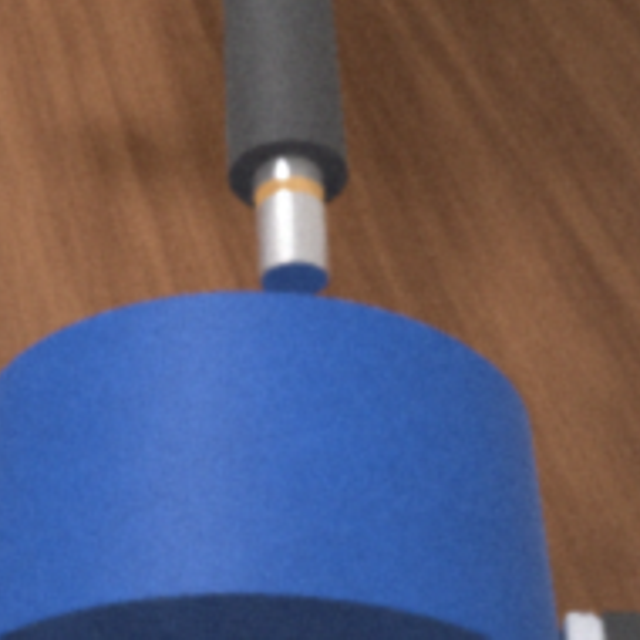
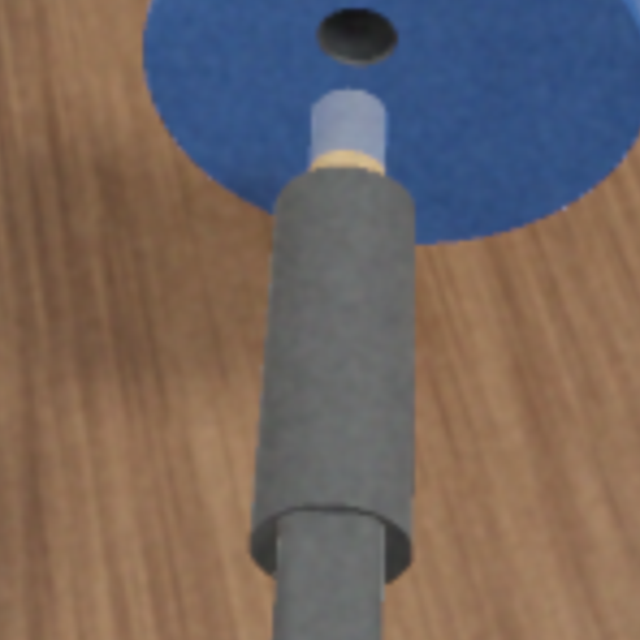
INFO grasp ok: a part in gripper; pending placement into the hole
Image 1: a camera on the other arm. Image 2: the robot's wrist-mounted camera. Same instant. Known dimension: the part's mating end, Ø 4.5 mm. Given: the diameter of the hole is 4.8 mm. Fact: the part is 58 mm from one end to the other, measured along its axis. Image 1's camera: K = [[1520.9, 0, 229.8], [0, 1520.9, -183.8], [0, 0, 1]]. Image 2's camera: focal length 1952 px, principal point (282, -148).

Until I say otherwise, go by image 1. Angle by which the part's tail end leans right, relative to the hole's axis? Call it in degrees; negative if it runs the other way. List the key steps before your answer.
Tip at (294, 280)
20 mm back along its center line: (279, 40)
If it were straight, that would be at (290, 40)
The difference has a component of 11.1 px left
At about 13.66 px/mm, that's 11.1 / 13.66 = 0.8 mm
Its tail end leans asin(0.8 / 20) = 2° that way, so its tip points right
Answer: -2
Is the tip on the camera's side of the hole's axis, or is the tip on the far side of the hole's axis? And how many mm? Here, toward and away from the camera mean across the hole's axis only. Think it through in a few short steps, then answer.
Image 1: tip at (294, 280), hole at (296, 409)
Image 2: tip at (349, 113), hole at (357, 37)
Let g be the gap along the axis, d the offset away from image 1's camera, and s the offset to the right in image 1
s ≈ 0.0 mm
In image 1 it looks 7.6 mm out along the axis: 0.88 g - 0.47 d = 7.6
In image 2 it looks 4.7 mm out along the axis: 0.7 g + 0.71 d + 0.01 s = 4.7
Solving: g = 8.0 mm, d = -1.2 mm
Answer: Camera's side, 1.2 mm
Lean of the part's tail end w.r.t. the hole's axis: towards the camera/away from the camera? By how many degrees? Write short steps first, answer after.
Tip at (294, 280)
20 mm back along its center line: (279, 40)
If it were straight, that would be at (290, 40)
The difference has a component of 0.1 px away from the camera
At about 9.08 px/mm, that's 0.1 / 9.08 = 0.0 mm
Its tail end leans asin(0.0 / 20) = 0° that way
Answer: 0°
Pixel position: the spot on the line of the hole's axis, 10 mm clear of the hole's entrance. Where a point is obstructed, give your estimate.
(294, 263)
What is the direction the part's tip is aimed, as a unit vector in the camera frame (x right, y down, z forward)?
[0.02, 0.65, -0.76]
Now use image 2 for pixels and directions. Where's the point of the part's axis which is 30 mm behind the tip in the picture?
(330, 557)
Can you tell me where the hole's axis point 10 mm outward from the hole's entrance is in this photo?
(345, 151)
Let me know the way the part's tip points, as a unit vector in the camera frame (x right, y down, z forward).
[0.06, -0.63, 0.77]
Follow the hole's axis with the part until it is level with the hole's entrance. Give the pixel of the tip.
(358, 23)
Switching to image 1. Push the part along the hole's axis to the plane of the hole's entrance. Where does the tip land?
(296, 399)
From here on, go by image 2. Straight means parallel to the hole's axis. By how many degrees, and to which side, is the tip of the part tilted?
2° to the left
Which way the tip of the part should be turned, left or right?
It should be turned to the right.
